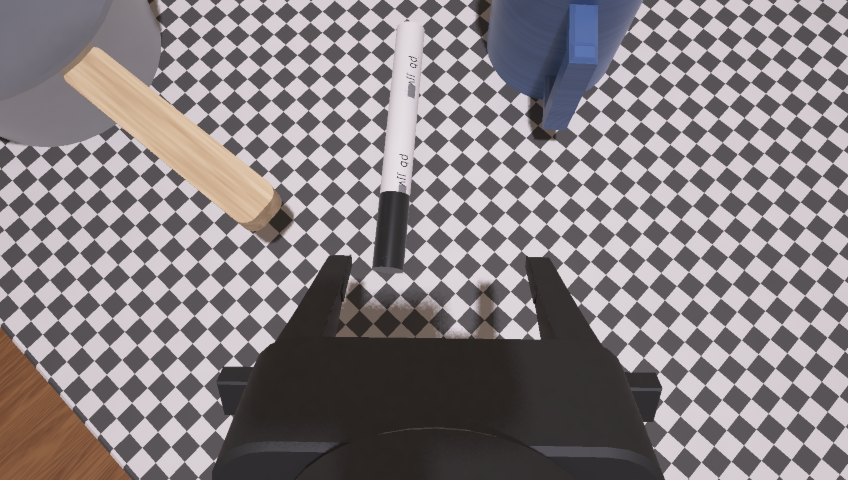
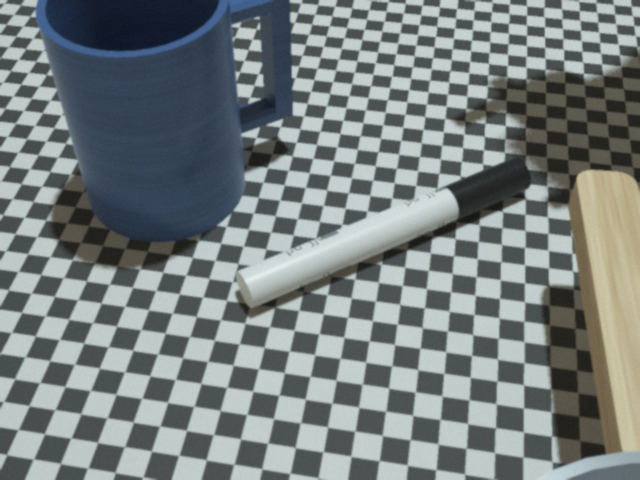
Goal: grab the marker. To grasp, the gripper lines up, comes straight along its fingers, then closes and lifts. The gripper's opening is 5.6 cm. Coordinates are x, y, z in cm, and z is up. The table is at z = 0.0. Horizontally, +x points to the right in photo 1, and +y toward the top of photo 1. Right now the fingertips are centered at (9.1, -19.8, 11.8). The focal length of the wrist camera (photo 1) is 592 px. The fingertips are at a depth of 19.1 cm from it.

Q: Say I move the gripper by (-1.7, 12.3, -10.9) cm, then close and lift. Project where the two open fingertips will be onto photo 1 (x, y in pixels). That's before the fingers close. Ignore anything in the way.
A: (354, 85) and (455, 85)

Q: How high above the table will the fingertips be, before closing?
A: 0.9 cm

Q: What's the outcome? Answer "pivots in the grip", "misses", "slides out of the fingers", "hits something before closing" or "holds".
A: holds
